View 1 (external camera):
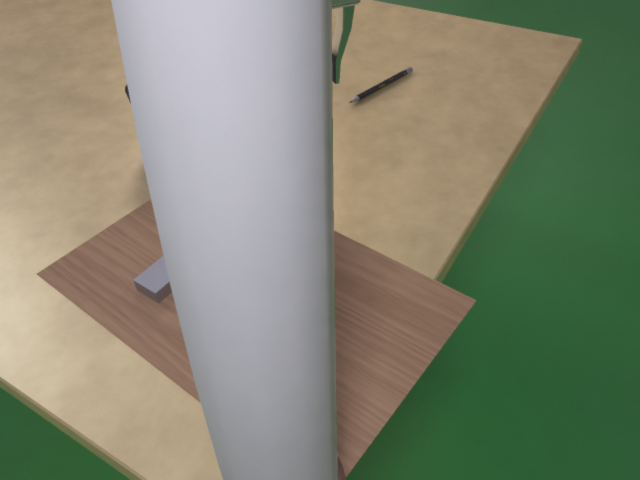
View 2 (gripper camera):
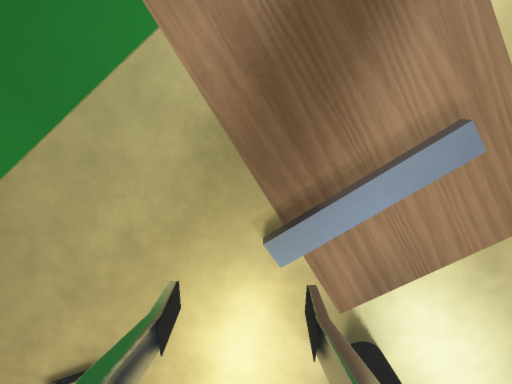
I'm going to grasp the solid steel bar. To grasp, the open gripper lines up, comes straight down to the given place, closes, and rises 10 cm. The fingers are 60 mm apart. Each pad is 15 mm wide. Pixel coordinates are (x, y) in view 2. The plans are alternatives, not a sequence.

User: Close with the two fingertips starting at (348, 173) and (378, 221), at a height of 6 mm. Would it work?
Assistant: Yes.

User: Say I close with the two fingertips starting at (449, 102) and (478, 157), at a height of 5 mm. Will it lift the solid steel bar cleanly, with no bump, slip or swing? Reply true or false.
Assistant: false

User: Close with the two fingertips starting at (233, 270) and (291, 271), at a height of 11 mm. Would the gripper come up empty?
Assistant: Yes.

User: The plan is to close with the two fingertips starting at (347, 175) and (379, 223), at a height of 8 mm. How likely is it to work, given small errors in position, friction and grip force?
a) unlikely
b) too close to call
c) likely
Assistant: c

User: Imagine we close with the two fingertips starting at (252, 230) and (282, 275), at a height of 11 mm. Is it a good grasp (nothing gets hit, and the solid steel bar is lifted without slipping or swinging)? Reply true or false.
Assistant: false

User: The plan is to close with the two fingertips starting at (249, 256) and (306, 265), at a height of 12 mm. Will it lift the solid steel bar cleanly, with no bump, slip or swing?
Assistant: No
